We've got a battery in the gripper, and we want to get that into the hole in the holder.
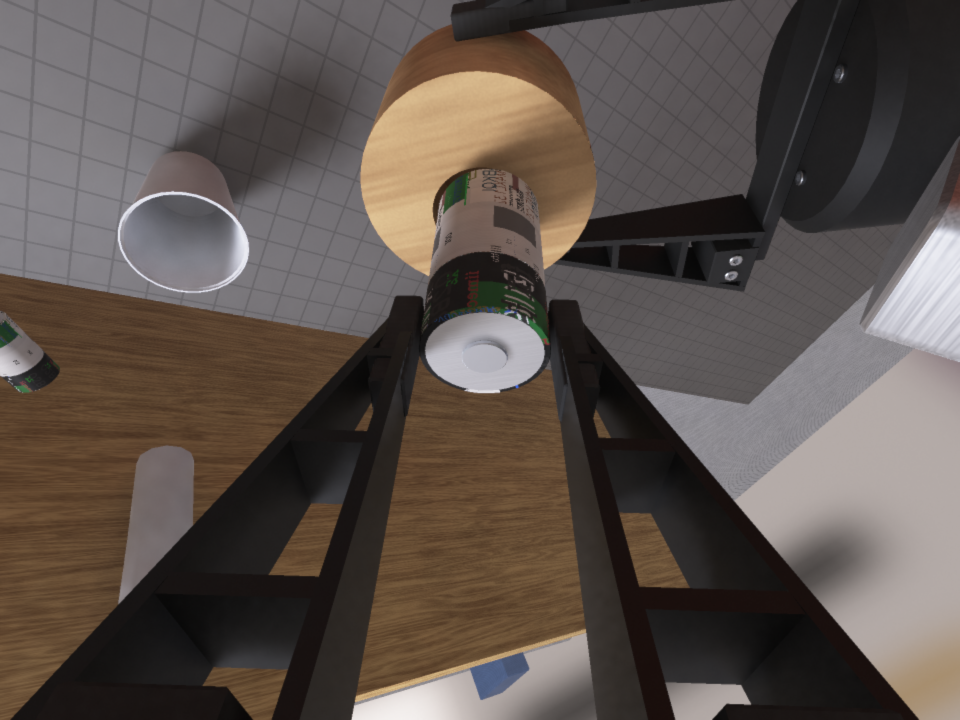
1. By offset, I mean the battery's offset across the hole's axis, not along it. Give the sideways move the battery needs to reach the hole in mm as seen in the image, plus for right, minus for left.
-2 mm

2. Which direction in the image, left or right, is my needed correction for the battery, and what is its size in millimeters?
Left, 2 mm

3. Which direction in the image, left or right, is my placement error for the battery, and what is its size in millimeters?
Right, 2 mm

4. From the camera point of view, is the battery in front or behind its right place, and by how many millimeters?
In front, 4 mm

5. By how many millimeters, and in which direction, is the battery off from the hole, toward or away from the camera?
4 mm toward the camera
